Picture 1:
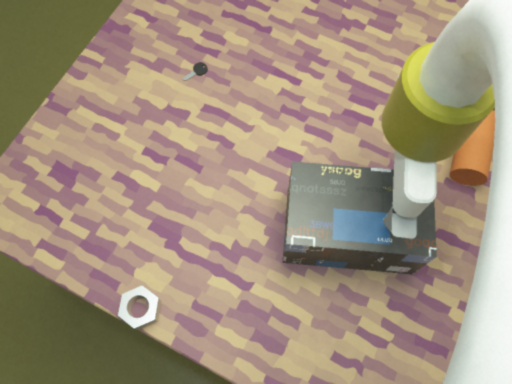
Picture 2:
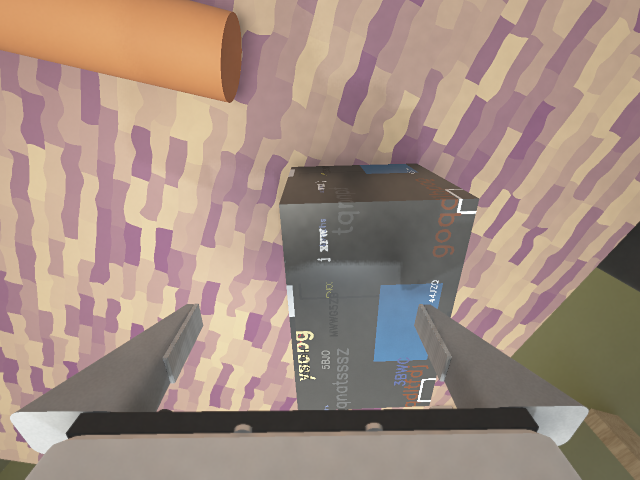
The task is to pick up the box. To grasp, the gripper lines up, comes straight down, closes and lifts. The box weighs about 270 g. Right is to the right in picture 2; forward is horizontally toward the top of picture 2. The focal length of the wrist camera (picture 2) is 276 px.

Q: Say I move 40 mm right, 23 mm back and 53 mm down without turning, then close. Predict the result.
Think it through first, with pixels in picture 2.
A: Open fingertips: [298, 285] and [443, 286]
Their height above the table: 47 mm
Way in: a finger hits the box at [294, 314].
Answer: A finger hits the box on the way in.
